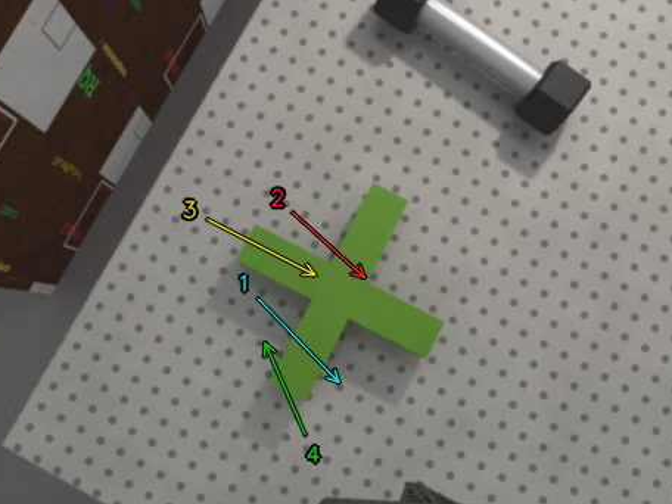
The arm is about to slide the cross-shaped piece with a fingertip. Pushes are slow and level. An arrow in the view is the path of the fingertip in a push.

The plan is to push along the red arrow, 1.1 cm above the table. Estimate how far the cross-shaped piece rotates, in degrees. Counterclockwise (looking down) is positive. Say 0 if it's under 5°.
-23
